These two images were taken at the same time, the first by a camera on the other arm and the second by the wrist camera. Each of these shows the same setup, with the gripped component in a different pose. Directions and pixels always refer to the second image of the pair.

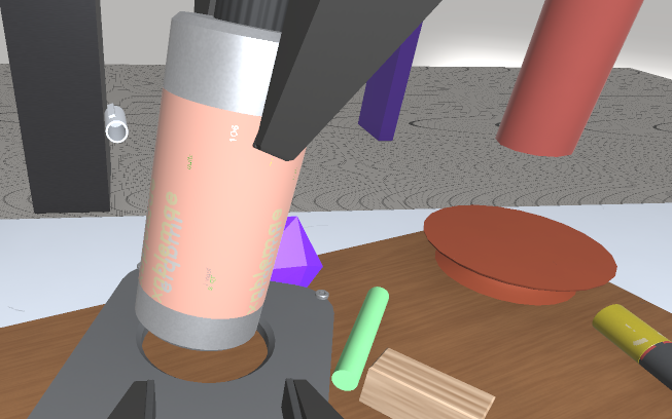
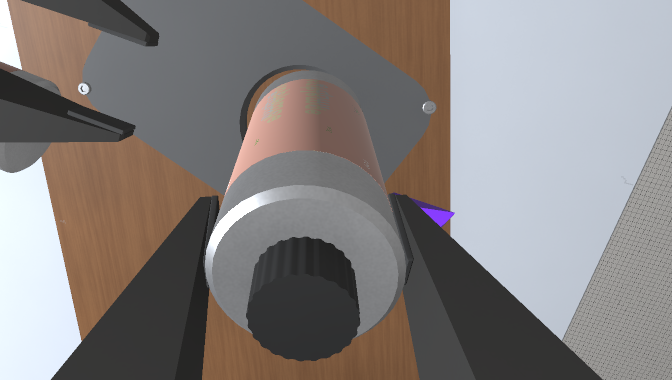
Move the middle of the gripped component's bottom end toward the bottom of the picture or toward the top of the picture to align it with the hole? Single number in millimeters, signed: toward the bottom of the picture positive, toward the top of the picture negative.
2.7

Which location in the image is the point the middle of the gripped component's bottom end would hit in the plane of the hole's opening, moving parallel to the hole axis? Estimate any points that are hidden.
[308, 120]

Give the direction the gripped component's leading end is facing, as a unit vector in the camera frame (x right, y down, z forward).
[0.06, -0.39, 0.92]

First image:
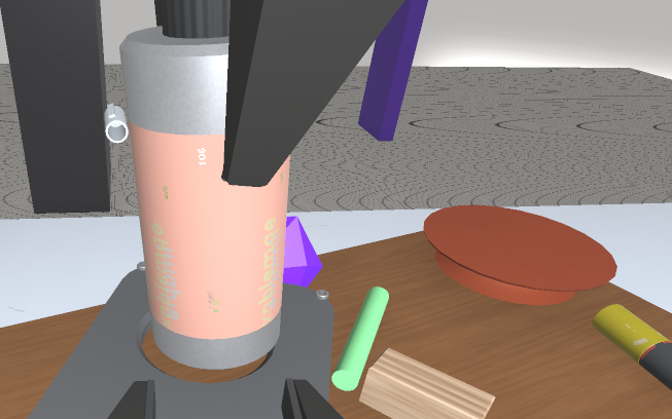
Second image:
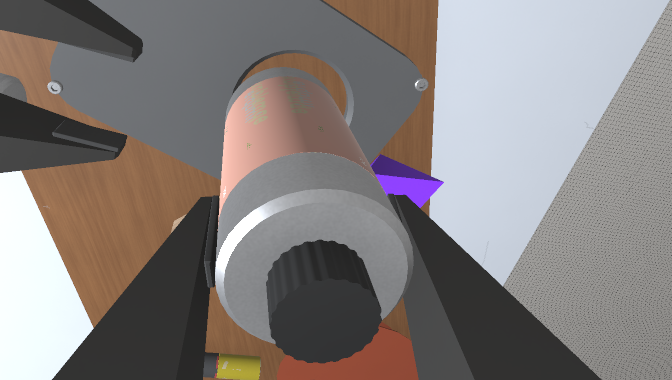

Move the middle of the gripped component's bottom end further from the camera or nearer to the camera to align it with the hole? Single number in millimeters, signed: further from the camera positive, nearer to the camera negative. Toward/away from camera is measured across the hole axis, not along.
-1.6

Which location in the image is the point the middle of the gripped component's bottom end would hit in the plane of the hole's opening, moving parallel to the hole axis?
[280, 114]

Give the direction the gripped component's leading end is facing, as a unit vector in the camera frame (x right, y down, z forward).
[-0.08, -0.42, 0.91]

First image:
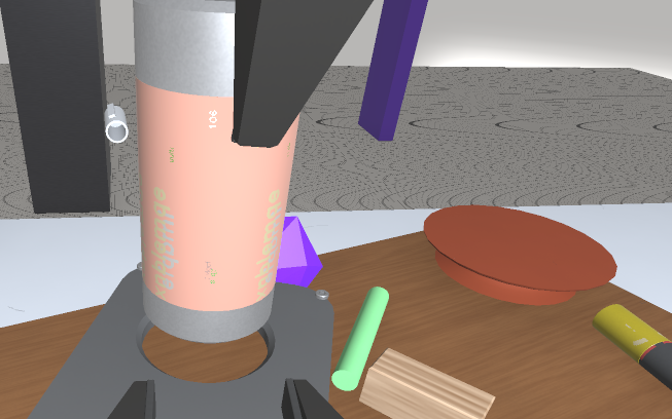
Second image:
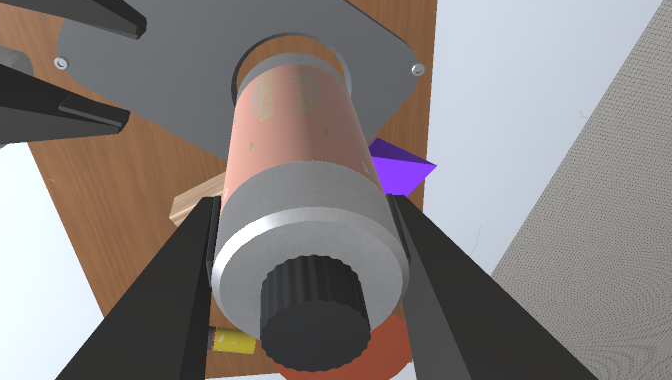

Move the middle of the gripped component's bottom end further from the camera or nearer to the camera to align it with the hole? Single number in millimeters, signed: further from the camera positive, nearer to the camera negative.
0.0

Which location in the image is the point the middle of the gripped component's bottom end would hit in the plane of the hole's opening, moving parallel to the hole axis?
[291, 91]

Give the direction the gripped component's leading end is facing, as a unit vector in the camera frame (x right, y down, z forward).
[-0.02, -0.51, 0.86]

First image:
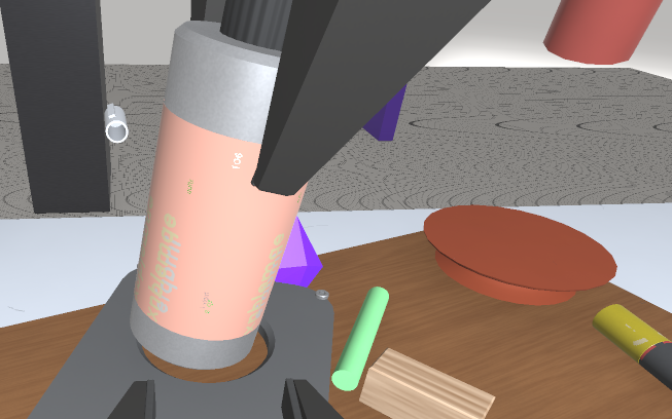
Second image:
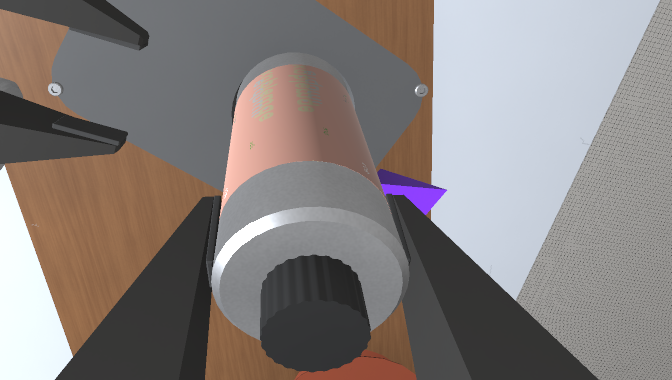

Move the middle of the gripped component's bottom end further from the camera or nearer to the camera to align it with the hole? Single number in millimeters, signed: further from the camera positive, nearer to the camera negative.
5.9

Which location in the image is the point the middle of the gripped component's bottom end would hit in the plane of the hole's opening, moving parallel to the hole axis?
[291, 101]

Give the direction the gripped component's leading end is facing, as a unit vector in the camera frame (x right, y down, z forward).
[-0.02, -0.51, 0.86]
